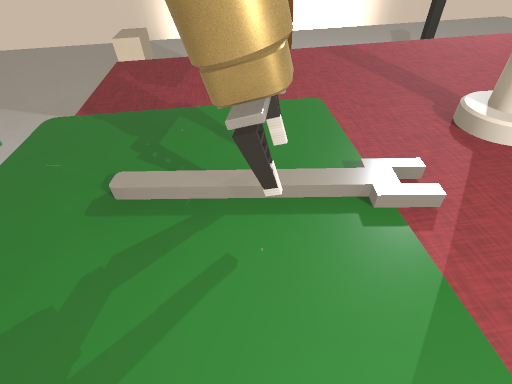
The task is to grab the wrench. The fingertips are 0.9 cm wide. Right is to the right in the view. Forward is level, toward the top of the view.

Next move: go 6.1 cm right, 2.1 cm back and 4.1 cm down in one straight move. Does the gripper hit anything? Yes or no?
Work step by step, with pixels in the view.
Path of the gripper's tip: (277, 165) to (352, 218)
Height above the table: 2.5 cm to -1.6 cm
After 4.5 cm, a finger hits the table at (316, 226).
Answer: Yes
